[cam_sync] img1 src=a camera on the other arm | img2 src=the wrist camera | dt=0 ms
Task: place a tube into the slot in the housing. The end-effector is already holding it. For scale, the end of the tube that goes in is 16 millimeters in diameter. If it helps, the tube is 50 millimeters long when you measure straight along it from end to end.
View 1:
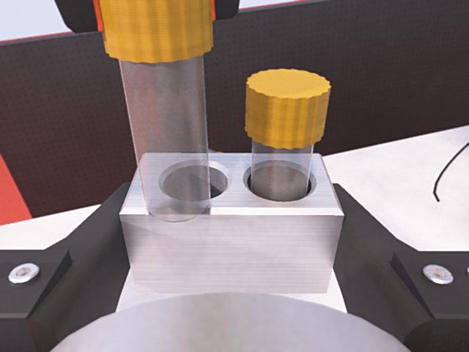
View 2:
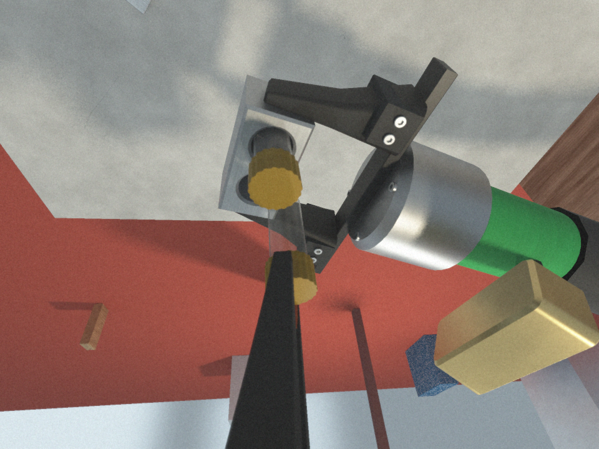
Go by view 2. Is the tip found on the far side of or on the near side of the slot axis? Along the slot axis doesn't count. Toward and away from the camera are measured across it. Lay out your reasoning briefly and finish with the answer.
View 2: tip at (283, 203), slot at (257, 189)
View 1: tip at (178, 203), slot at (195, 178)
Let g be the gap along the axis, d the offset away from view 2's camera, and s the offset to the right in view 2
s ≈ 12.4 mm
In view 2 it looks 6.8 mm out along the axis: 0.63 g + 0.78 d - 0.05 s = 6.8
In view 1 it looks -5.7 mm out along the axis: 0.83 g - 0.13 d - 0.55 s = -5.7
Solving: g = 2.5 mm, d = 7.5 mm
Final answer: far side
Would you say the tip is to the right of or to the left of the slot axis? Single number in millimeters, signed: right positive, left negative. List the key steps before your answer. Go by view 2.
Tip at (283, 203), slot at (257, 189)
Gap along the axis ≈ 2.5 mm
Pushed straight in, it lands at (283, 200)
Its miss has a component of 25.4 px right
Scale that way ≈ 2.05 px/mm
Offset = 25.4 / 2.05 = 12.4 mm
Final answer: 12.4
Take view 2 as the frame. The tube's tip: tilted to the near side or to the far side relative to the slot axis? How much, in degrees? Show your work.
Tip at (283, 203)
20 mm back along its center line: (286, 233)
If it were straight, that would be at (286, 233)
The difference has a component of 0.4 px to the far side
At about 1.51 px/mm, that's 0.4 / 1.51 = 0.3 mm
Its rear end leans asin(0.3 / 20) = 1° that way, so its tip points to the near side
Final answer: 1° to the near side
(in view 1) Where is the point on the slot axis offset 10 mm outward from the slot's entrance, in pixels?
(193, 147)
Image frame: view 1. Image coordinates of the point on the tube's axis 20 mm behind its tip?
(169, 130)
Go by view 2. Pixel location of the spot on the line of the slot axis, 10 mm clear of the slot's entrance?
(257, 203)
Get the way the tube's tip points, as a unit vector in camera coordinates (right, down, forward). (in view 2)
[-0.09, -0.72, 0.69]
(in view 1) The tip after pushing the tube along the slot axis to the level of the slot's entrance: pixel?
(178, 210)
